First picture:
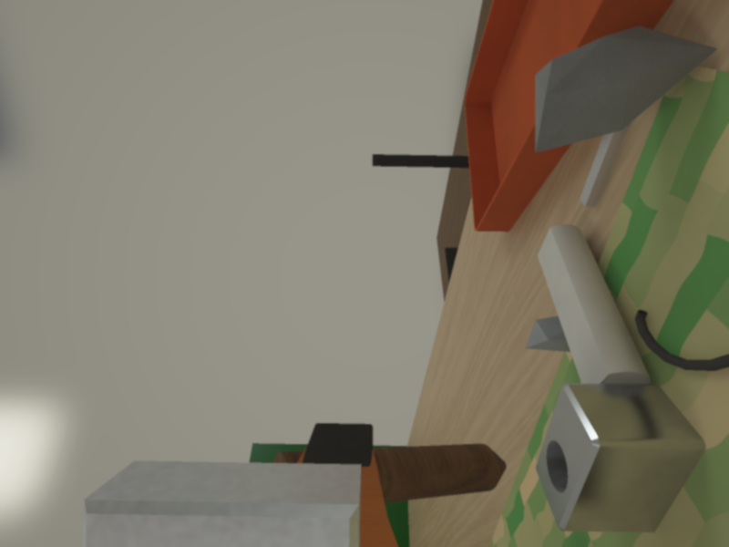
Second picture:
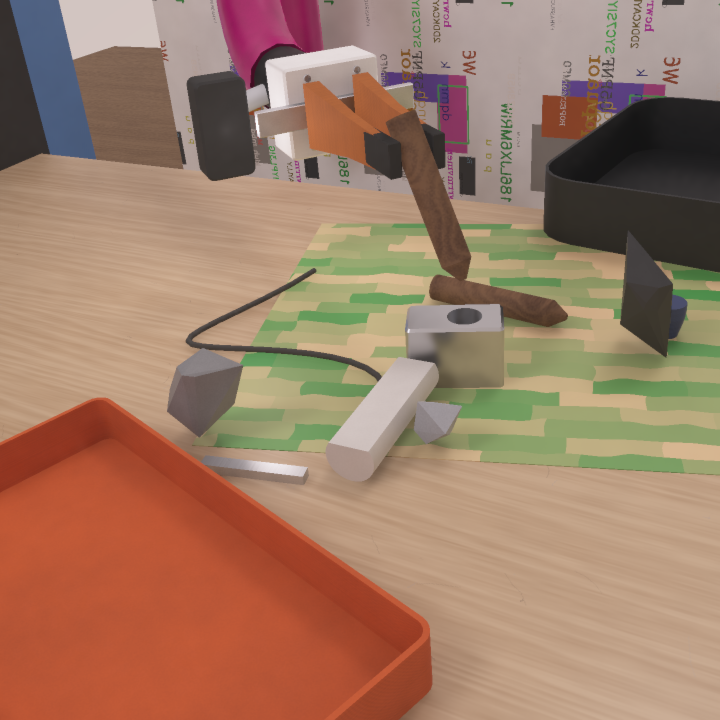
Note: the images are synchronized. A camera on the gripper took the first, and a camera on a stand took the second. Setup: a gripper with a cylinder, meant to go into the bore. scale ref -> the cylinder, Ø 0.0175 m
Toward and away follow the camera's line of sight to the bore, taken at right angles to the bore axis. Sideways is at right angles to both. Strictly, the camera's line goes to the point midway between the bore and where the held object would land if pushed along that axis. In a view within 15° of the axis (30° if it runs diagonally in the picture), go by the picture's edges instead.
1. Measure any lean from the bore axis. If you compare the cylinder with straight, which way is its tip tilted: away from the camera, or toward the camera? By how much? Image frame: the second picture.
Toward the camera, 20.8 degrees
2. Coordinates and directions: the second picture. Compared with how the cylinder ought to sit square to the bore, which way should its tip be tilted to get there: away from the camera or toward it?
Away from the camera
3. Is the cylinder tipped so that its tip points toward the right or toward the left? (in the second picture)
Its tip points toward the right.
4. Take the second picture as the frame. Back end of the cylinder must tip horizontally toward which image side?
Right
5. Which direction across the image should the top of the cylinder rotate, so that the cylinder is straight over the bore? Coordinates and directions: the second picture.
Right
